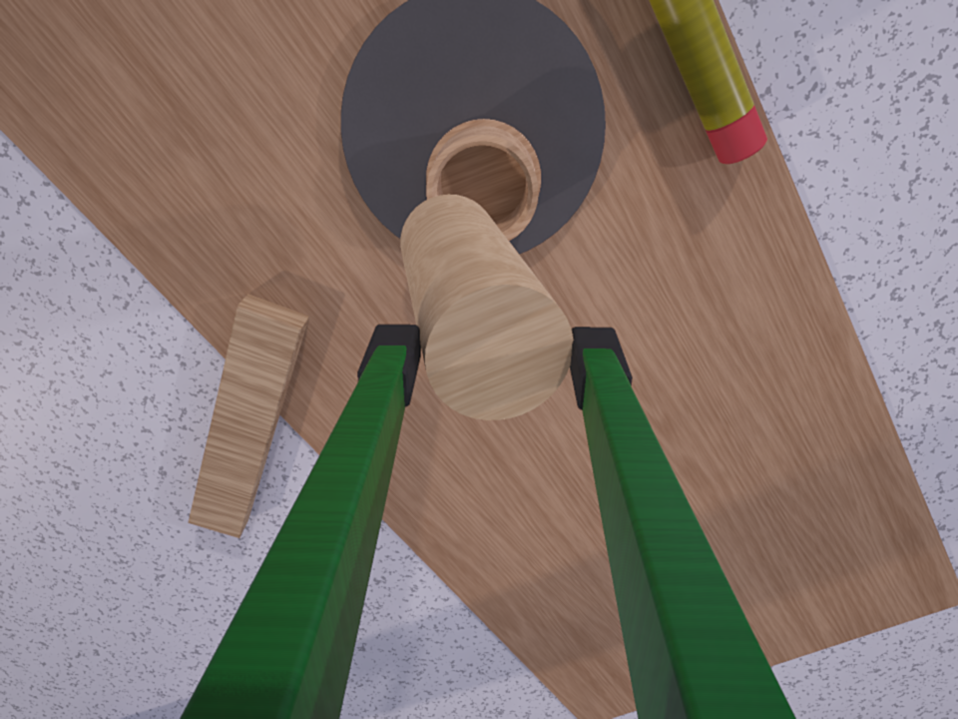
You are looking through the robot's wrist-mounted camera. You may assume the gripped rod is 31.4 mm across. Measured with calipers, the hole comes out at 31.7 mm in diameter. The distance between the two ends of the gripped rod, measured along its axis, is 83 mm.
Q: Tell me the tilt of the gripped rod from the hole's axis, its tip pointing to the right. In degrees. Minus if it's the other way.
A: -11

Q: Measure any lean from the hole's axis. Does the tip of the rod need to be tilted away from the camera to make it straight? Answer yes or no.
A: no

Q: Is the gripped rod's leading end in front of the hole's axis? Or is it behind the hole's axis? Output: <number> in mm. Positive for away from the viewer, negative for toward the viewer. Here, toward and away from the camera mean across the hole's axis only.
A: 12.6

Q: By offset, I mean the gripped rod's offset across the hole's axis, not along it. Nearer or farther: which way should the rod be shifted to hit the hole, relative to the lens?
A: Nearer

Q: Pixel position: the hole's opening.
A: (482,193)

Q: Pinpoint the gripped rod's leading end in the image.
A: (448,243)

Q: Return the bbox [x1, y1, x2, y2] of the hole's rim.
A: [436, 146, 527, 237]

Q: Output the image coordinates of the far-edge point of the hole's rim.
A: (474,237)

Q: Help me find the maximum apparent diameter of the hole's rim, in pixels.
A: 92 px

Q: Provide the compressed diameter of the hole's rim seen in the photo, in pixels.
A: 91 px

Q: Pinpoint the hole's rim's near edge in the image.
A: (490,146)

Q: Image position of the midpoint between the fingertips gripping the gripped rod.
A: (494,342)

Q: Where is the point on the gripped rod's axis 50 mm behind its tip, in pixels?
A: (474,298)

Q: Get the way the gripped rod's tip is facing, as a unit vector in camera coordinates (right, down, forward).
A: [-0.17, -0.45, 0.88]

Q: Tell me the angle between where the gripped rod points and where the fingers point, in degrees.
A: 12°

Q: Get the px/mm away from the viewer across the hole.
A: 2.9

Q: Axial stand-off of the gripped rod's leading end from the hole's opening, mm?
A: Unclear from nearly end-on: about 12 to 35 mm. A side view would settle it.

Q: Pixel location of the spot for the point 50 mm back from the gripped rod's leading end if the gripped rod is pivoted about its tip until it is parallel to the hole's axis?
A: (434,307)

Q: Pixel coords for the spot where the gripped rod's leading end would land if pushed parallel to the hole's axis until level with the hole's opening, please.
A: (452,224)
